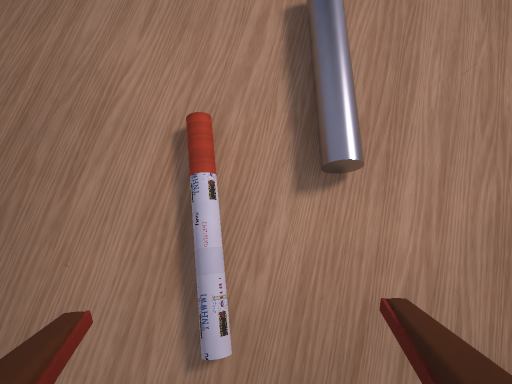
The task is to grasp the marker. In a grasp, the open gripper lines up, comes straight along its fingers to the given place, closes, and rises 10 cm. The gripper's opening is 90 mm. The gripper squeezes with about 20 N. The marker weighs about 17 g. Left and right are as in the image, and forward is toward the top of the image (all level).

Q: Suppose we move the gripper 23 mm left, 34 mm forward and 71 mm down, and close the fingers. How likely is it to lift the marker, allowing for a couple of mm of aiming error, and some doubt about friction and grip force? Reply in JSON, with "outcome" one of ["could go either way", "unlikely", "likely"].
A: {"outcome": "could go either way"}

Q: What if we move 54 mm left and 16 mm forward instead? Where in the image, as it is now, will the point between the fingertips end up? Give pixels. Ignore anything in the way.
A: (71, 256)

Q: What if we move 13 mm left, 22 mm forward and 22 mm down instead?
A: (208, 246)
